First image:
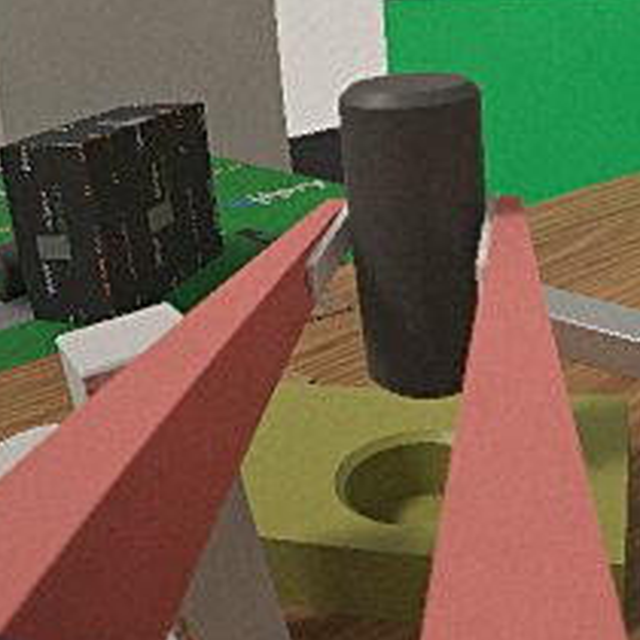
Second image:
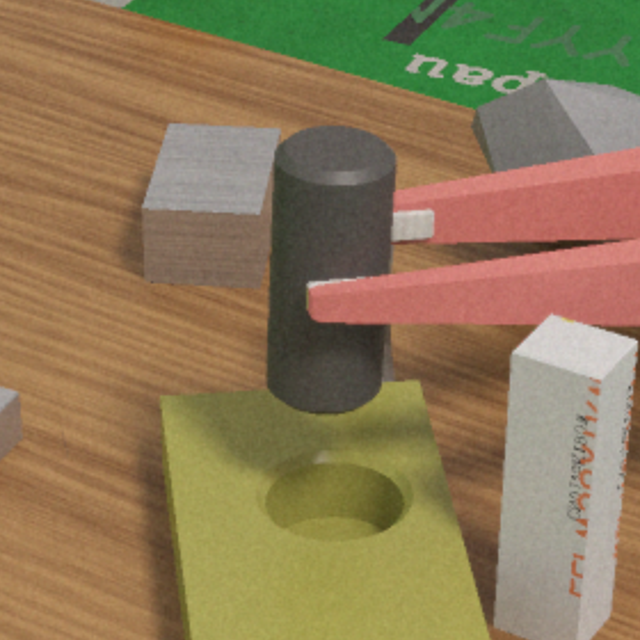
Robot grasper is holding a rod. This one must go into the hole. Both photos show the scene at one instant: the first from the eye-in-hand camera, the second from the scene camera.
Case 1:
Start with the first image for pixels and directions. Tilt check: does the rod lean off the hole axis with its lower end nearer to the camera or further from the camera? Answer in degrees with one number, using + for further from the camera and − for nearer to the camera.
3
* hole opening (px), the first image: (415, 473)
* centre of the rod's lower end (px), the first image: (431, 370)
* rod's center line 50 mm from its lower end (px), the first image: (411, 121)
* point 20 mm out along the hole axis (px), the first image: (403, 392)
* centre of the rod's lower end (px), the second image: (323, 389)
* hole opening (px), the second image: (334, 494)
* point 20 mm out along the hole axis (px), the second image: (335, 418)
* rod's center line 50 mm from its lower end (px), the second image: (334, 179)
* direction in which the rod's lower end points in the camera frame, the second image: [-0.02, 0.80, 0.61]
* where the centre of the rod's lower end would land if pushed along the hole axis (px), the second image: (322, 480)
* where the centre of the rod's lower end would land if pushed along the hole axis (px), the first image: (444, 469)
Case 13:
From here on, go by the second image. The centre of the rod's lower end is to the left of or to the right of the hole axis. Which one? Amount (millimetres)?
left, 2.8 mm
